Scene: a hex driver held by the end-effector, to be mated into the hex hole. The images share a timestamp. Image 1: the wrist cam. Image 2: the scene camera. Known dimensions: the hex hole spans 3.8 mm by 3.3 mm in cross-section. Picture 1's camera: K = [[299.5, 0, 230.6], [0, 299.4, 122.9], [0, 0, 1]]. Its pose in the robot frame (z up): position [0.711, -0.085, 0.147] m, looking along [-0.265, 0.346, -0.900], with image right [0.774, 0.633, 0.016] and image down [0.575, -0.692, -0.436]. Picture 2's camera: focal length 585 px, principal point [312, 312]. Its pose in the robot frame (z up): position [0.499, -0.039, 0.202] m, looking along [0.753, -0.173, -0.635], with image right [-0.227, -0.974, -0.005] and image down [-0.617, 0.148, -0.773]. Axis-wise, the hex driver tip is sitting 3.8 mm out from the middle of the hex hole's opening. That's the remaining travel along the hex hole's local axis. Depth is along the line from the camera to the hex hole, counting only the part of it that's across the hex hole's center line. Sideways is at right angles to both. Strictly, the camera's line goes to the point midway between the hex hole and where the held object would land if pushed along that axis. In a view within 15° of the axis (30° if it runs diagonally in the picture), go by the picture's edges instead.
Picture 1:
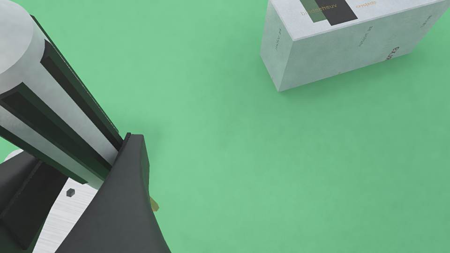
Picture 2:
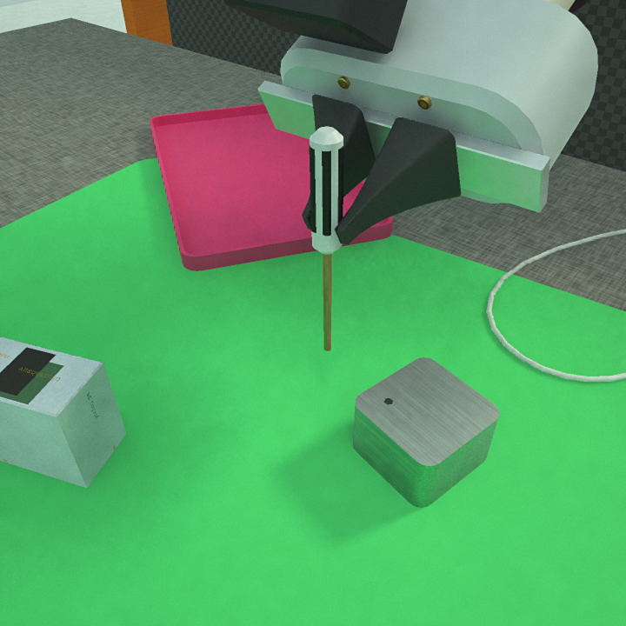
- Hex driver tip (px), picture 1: [155, 207]
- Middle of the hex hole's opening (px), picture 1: [70, 192]
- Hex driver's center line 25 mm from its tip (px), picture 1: [139, 193]
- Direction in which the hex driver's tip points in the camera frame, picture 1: [-0.04, 0.43, 0.90]
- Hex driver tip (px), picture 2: [327, 349]
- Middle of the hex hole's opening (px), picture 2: [388, 401]
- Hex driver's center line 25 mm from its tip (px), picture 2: [327, 302]
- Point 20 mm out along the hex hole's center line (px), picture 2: [392, 365]
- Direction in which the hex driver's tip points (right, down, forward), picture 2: [0.02, 0.78, 0.62]
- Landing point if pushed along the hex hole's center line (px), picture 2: [327, 355]
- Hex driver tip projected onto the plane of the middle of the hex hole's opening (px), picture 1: [157, 209]
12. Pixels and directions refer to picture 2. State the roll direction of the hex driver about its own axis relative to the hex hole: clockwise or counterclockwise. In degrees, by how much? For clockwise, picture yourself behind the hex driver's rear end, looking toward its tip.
Can't tell exactly from this view: probably between 2° counterclockwise and 33° counterclockwise. A closer look or another angle would help.
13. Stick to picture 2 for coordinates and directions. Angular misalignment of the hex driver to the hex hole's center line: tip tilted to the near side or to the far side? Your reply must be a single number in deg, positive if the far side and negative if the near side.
-1
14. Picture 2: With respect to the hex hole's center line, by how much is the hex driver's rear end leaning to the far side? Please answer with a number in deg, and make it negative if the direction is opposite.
1
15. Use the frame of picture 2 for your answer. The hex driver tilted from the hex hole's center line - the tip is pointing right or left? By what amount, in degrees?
1° right
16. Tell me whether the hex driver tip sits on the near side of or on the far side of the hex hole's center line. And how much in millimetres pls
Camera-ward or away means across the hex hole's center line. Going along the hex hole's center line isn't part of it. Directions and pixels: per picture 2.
24.0 mm to the far side
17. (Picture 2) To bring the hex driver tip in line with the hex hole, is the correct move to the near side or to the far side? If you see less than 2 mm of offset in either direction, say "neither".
Near side
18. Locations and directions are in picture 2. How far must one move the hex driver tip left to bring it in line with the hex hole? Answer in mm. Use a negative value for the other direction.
-26.4
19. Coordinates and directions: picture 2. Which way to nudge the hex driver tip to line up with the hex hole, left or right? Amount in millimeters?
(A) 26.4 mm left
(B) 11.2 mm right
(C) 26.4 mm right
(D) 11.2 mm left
C
